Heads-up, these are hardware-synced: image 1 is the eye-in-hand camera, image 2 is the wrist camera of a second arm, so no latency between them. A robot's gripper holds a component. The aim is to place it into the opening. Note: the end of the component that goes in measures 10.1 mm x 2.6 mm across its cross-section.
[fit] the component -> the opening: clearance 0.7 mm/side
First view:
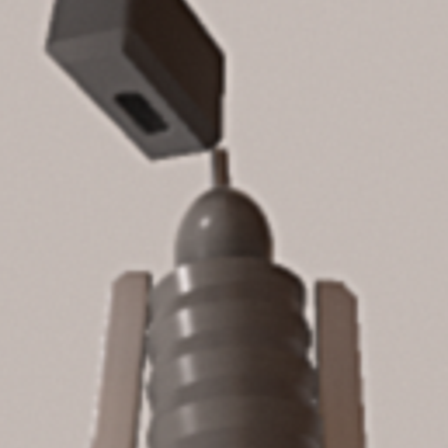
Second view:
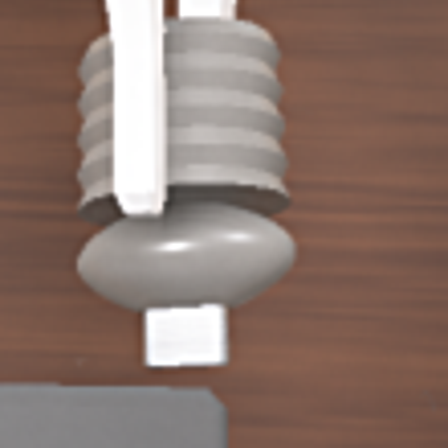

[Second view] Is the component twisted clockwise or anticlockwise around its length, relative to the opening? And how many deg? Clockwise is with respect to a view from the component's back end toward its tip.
Clockwise, 23°
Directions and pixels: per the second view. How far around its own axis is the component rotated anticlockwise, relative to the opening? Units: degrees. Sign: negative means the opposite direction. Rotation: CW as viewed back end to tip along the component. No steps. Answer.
-23
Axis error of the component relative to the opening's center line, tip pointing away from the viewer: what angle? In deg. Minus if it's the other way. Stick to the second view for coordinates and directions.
-6
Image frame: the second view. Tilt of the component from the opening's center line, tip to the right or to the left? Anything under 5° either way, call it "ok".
ok
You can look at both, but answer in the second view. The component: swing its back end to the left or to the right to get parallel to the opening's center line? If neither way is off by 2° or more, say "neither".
neither
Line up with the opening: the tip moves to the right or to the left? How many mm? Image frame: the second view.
Left, 11.4 mm
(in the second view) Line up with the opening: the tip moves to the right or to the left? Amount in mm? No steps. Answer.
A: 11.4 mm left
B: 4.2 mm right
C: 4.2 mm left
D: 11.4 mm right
A
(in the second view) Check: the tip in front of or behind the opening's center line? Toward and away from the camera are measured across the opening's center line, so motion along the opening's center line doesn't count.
Behind
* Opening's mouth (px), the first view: (142, 114)
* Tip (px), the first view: (218, 165)
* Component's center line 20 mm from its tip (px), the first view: (227, 314)
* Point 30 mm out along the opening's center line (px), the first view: (116, 356)
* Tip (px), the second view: (186, 366)
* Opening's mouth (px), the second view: (86, 386)
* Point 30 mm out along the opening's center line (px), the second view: (89, 121)
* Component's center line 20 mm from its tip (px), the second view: (181, 198)
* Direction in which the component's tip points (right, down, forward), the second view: [-0.01, 0.90, -0.43]
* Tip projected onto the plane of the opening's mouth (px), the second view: (187, 390)
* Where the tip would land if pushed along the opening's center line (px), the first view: (219, 147)
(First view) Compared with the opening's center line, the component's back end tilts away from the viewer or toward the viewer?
Toward
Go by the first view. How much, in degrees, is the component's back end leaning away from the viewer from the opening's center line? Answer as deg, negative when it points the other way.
-3
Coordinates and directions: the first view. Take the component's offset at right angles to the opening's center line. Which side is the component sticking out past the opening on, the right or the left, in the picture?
right
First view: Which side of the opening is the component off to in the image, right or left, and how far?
Right, 10.9 mm
